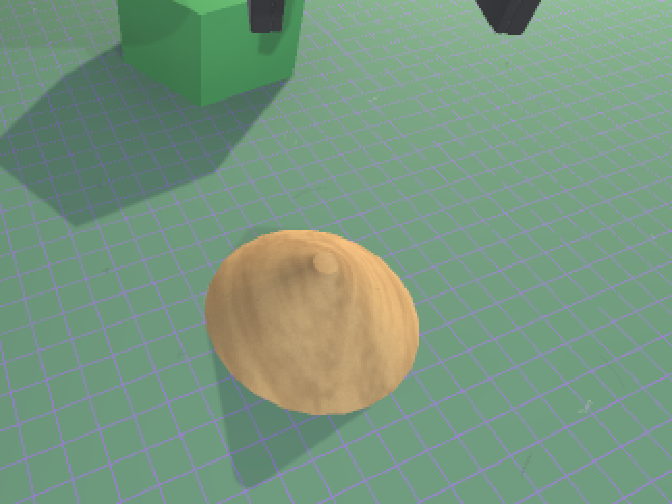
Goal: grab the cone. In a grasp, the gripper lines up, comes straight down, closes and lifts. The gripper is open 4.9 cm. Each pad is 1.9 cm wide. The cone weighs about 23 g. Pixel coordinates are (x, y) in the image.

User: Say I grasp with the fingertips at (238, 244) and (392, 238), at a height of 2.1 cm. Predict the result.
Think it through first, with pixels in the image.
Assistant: Way in: clear.
The fingers overlap it by 0.6 cm from their tips.
They meet a corner or a slope.
That's too steep for friction to hold.
Answer: It slips out of the fingers as they lift.
